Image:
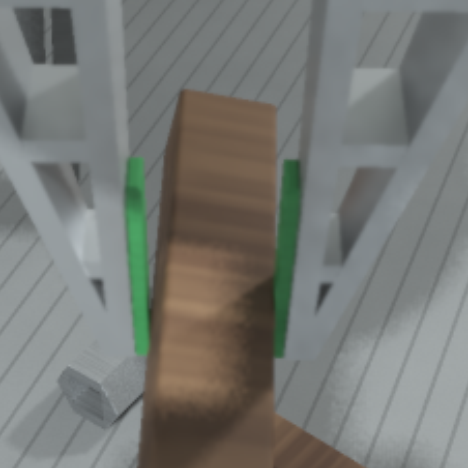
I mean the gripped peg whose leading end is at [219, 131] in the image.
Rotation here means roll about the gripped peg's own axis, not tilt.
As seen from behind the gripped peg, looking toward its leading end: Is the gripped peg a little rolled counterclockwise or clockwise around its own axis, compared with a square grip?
Clockwise
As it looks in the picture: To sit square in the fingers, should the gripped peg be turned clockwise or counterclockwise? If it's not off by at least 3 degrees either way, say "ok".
Counterclockwise
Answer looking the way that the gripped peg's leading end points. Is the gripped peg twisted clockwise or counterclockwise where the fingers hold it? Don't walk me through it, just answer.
Clockwise
